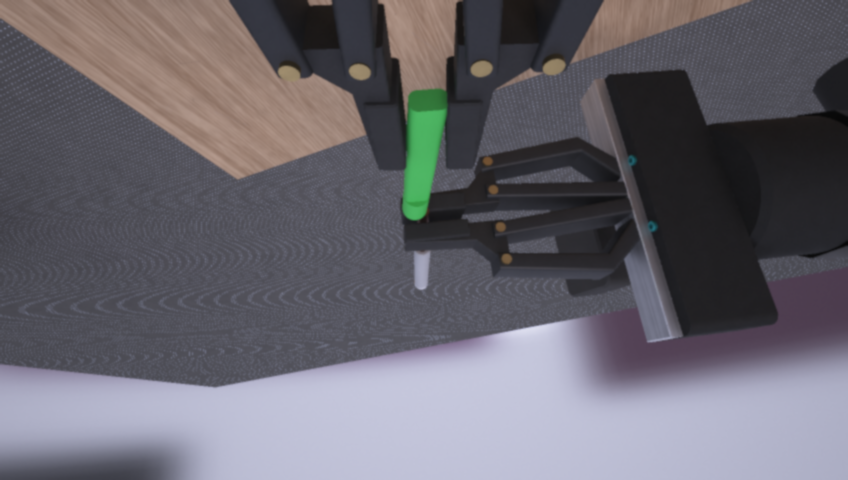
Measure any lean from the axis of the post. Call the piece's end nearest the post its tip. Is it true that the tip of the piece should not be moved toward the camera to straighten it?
No
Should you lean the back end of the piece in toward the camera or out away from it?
away
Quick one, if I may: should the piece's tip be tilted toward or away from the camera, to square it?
Toward
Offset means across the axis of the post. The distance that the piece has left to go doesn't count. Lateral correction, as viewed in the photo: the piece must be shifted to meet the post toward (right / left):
Right
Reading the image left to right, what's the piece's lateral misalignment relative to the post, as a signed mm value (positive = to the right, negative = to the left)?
-3.7 mm
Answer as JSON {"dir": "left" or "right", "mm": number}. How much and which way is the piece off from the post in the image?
{"dir": "left", "mm": 3.7}
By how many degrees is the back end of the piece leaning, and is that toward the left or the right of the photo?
2.8°, toward the right.
